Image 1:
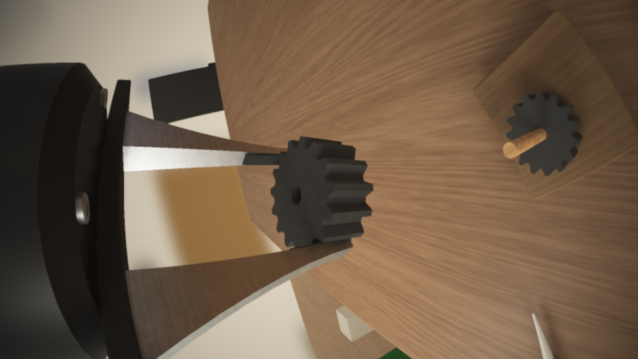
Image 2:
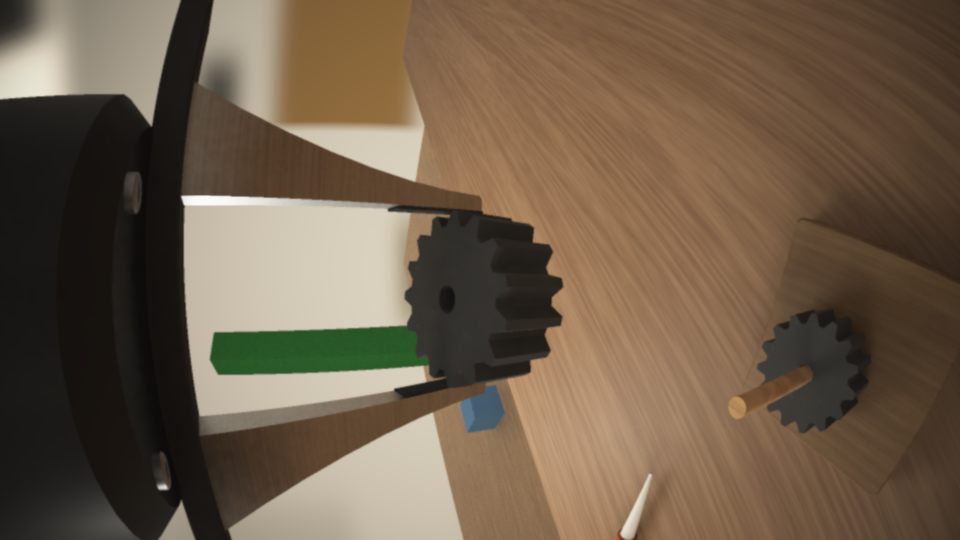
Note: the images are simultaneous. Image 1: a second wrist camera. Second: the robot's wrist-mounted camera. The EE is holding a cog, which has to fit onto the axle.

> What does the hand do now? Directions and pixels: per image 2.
Tilt the cog's rear end 2.1° toward the top of the picture and 19.5° further from the camera, pivoting on its leading end. Move the cog 36.7 mm toward the bottom of the picture and 24.7 mm nearer to the camera. Then guide it straight on.

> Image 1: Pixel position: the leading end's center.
(333, 195)

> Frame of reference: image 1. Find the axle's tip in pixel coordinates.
(509, 150)

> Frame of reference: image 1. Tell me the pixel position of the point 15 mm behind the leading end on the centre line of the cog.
(298, 195)

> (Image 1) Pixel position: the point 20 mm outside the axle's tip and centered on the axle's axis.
(484, 163)

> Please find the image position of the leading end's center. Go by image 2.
(501, 298)

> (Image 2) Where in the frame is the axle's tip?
(737, 407)

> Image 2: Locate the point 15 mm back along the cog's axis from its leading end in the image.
(450, 299)

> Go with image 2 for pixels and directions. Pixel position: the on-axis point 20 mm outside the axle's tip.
(684, 429)

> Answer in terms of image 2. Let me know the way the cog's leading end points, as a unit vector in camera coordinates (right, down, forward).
[0.78, 0.04, 0.62]

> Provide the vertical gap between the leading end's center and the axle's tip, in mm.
48.0 mm

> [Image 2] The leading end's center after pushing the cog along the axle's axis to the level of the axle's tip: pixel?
(650, 288)

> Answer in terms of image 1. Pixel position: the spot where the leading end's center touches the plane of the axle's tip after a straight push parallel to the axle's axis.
(423, 164)

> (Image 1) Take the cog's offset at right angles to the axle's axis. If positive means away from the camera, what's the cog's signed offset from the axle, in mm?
+43.6 mm

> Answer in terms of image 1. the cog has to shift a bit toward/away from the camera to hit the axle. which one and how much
toward, 43.6 mm
